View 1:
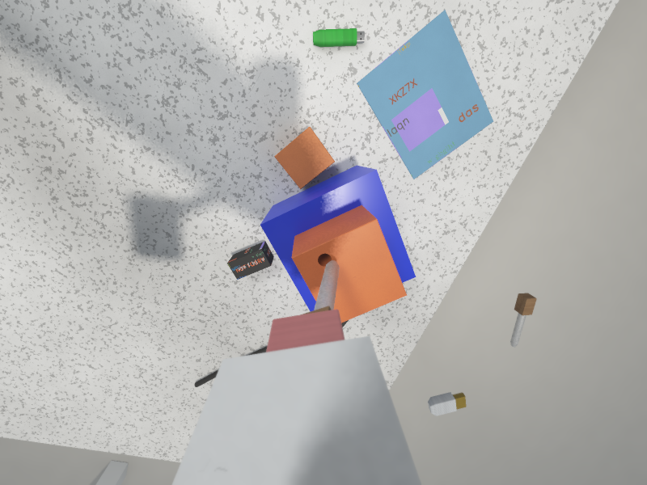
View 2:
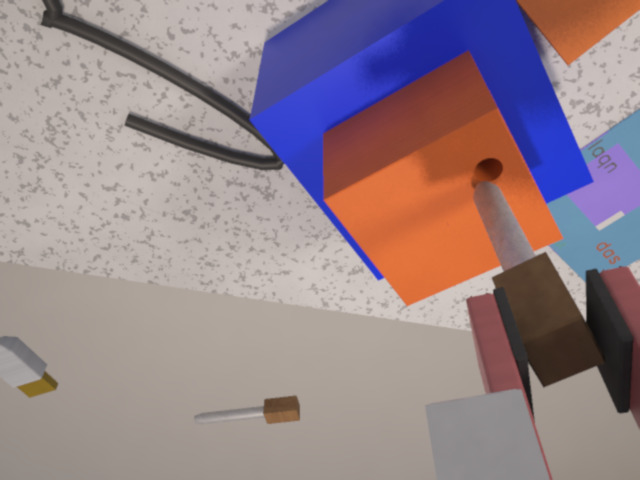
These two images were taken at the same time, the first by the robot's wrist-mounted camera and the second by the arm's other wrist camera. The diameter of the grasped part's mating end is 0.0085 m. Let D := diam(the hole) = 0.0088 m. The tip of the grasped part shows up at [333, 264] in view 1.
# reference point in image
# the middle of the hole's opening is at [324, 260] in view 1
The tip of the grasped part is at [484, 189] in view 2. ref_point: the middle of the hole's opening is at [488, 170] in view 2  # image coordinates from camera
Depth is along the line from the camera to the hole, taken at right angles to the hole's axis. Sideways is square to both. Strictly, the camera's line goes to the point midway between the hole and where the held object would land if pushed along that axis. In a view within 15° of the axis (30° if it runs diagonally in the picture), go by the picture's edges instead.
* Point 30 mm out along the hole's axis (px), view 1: [328, 283]
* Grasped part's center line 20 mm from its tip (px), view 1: [329, 280]
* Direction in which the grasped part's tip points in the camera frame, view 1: [0.13, -0.35, 0.93]
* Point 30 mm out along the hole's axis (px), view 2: [512, 229]
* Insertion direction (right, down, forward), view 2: [0.00, -0.63, 0.78]
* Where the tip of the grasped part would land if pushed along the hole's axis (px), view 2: [482, 184]
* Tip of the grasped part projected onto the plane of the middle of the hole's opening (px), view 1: [332, 262]
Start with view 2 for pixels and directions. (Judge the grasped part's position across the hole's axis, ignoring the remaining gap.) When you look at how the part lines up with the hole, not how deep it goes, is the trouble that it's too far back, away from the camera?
Yes
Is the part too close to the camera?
No.
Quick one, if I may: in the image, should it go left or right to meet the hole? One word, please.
right
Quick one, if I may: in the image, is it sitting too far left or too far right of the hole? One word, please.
left
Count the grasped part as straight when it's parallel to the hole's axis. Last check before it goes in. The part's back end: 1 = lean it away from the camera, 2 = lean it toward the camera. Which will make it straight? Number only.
1
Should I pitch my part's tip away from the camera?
No.
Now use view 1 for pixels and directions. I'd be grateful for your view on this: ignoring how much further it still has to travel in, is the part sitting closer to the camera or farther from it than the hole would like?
farther
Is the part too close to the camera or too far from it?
Too far
